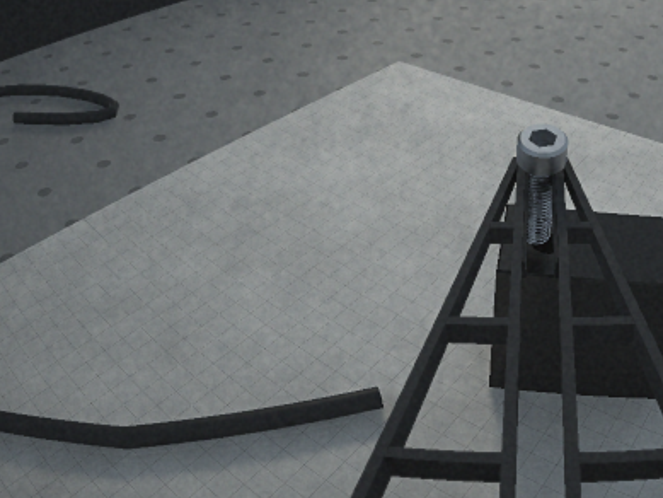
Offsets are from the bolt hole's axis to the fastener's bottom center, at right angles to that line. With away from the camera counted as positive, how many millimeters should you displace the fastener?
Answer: 1.6 mm
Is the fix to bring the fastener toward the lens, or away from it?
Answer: Away from the lens, 1.6 mm.
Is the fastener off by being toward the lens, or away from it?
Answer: Toward the lens, 1.6 mm.
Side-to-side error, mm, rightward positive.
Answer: -3.6 mm
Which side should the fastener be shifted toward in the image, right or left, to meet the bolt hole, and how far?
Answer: Right, 3.6 mm
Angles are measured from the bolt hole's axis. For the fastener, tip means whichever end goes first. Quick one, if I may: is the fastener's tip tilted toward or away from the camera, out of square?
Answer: Away
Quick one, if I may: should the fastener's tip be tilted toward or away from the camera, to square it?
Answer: Toward
